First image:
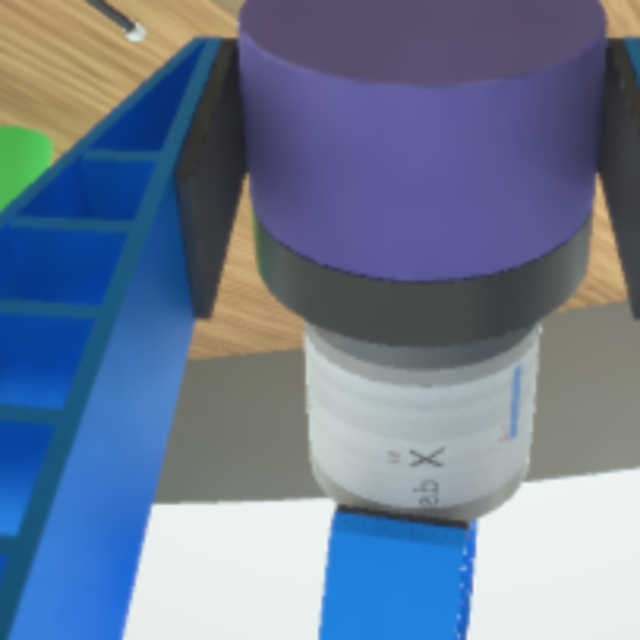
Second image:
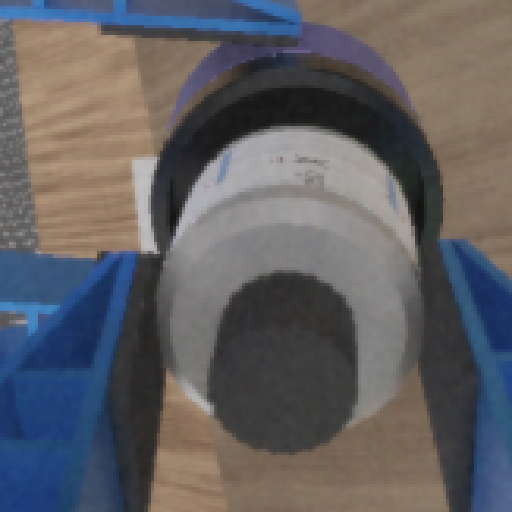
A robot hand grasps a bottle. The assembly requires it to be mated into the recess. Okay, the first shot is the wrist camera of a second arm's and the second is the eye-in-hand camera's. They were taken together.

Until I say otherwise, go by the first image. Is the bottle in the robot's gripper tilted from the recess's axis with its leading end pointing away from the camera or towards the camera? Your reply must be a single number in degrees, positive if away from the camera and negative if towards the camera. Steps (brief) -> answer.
Leading end at [422, 286]
30 mm back along its center line: [419, 473]
If it were straight, that would be at [422, 465]
The difference has a component of 8.4 px towards the camera
At about 5.11 px/mm, that's 8.4 / 5.11 = 1.6 mm
Its back end leans asin(1.6 / 30) = 3° that way, so its leading end points away from the camera
Answer: 3
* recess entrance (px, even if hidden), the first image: [422, 247]
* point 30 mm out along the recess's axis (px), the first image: [422, 434]
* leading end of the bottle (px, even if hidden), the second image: [297, 228]
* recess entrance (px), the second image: [296, 212]
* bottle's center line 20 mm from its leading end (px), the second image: [291, 296]
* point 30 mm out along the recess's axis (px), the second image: [302, 312]
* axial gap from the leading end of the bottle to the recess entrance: 5.7 mm
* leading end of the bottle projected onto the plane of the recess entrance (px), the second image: [296, 212]
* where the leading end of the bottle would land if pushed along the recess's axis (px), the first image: [422, 247]

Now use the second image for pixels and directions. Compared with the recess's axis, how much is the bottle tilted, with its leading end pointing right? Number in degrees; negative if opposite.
3

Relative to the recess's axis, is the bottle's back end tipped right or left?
left
